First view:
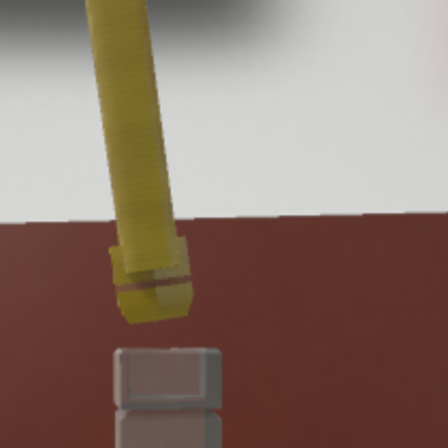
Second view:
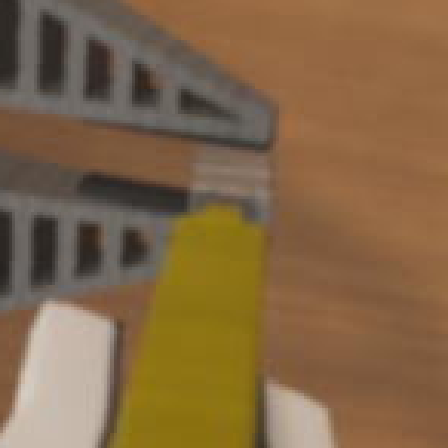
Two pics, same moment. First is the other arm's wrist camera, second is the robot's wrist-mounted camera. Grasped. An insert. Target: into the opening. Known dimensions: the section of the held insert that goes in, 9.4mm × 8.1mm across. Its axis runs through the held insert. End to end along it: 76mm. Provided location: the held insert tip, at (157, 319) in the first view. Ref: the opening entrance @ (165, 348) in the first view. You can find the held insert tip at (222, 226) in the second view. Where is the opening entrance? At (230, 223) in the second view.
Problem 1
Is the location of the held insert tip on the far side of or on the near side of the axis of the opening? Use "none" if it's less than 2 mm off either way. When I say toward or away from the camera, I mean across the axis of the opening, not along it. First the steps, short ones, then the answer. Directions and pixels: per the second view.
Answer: The second view: tip at (222, 226), opening at (230, 223)
The first view: tip at (157, 319), opening at (165, 348)
Let g be the gap along the axis, d the offset away from the second view's camera, and s the offset to the right in the second view
s ≈ -1.1 mm
In the second view it looks 0.5 mm out along the axis: 0.44 g + 0.9 d + 0.01 s = 0.5
In the first view it looks 3.2 mm out along the axis: 1.0 g + 0.01 s = 3.2
Solving: g = 3.2 mm, d = -1.0 mm
Answer: none
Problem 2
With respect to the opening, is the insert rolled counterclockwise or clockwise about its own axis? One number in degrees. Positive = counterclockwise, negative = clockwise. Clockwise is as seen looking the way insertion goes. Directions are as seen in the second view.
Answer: -2
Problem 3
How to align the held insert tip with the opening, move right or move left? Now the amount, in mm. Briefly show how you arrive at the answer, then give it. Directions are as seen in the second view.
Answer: Tip at (222, 226), opening at (230, 223)
Gap along the axis ≈ 3.2 mm
Pushed straight in, it lands at (222, 217)
Its miss has a component of 7.7 px left
Scale that way ≈ 6.83 px/mm
Offset = 7.7 / 6.83 = 1.1 mm
Answer: right, 1.1 mm
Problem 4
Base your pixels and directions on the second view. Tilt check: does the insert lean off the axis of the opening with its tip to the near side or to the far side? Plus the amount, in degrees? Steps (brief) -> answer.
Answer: Tip at (222, 226)
50 mm back along its center line: (196, 373)
If it were straight, that would be at (210, 431)
The difference has a component of 55.0 px to the near side
At about 8.05 px/mm, that's 55.0 / 8.05 = 6.8 mm
Its back end leans asin(6.8 / 50) = 8° that way, so its tip points to the far side
Answer: far side, 8 deg
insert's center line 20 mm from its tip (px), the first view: (131, 131)
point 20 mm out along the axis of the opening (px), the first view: (164, 164)
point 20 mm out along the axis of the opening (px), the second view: (226, 290)
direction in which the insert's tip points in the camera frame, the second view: [0.08, -0.19, 0.98]
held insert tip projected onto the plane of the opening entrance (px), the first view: (157, 349)
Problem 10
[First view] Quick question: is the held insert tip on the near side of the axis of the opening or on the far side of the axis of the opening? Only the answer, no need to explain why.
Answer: near side
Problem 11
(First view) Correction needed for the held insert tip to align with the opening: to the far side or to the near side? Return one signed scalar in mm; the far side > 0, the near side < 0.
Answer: 1.3
